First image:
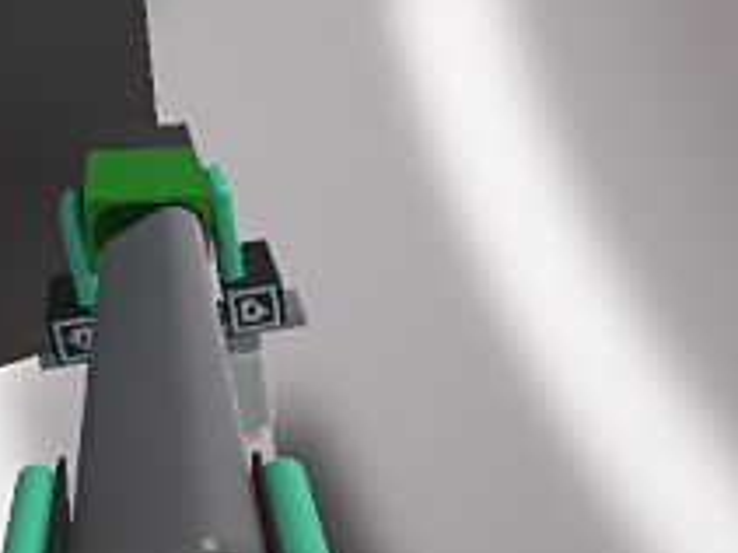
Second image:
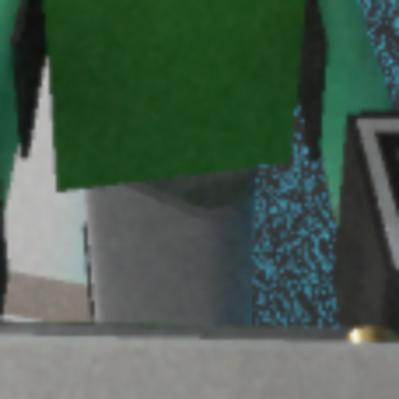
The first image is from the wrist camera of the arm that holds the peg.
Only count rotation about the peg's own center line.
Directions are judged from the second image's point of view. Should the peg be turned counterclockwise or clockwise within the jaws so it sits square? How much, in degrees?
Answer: 31° counterclockwise
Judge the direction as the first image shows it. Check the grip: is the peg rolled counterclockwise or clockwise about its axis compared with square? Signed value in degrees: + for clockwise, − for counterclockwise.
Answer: -31
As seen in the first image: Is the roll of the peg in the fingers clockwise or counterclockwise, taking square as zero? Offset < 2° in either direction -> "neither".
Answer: Counterclockwise
